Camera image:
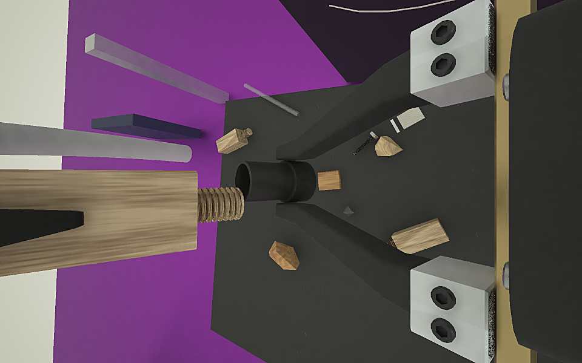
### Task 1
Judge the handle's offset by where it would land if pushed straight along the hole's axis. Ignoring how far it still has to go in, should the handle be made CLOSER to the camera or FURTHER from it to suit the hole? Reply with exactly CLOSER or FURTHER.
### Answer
CLOSER

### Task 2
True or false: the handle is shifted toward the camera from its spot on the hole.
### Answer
False

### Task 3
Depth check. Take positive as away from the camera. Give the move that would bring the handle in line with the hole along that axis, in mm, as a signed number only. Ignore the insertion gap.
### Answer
-2.1

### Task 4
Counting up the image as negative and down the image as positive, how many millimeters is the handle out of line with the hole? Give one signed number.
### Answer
+10.5 mm

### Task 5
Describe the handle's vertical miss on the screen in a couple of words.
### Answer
Too far down
